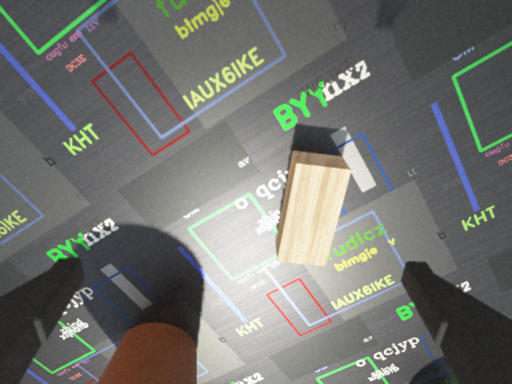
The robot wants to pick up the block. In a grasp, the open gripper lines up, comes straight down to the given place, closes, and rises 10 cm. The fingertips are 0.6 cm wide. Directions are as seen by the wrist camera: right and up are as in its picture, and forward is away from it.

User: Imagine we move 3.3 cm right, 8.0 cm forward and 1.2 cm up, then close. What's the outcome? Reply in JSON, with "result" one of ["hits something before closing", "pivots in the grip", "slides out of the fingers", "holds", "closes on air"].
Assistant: {"result": "holds"}

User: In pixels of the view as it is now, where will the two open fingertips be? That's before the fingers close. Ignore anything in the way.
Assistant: (218, 212) and (404, 215)

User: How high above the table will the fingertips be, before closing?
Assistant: 0.4 cm
